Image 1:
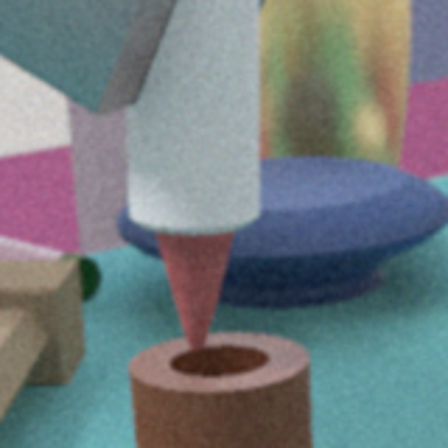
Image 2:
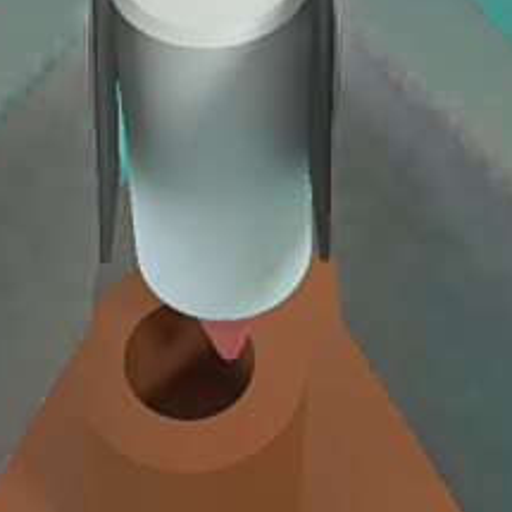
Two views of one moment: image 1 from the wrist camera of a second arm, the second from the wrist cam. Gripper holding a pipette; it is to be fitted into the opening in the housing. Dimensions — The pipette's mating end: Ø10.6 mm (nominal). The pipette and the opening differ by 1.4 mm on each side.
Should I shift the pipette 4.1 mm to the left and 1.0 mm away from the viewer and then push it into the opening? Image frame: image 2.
No. Tilt the pipette's upper end 3 deg toward the viewer, pivoting on its bottom. Then make that move, and push it straight in.
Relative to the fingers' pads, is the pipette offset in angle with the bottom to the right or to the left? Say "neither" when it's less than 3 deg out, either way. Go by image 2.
neither
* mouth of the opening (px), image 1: [219, 360]
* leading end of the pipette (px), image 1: [196, 346]
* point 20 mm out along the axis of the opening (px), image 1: [210, 212]
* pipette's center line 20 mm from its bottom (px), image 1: [194, 193]
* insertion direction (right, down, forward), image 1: [0.05, 0.93, 0.36]
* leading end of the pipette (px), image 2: [229, 350]
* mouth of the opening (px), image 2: [189, 358]
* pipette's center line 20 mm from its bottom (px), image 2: [223, 227]
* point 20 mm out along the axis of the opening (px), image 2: [184, 247]
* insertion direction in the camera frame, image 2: [0.02, 0.73, 0.68]
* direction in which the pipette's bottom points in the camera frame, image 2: [0.04, 0.76, 0.65]
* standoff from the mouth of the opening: 3.2 mm
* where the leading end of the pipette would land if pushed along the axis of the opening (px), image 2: [229, 366]
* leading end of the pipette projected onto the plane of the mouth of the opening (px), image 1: [198, 369]
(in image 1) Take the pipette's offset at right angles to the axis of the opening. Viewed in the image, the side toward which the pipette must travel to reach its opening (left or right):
Right
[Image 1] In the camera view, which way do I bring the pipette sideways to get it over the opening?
To the right
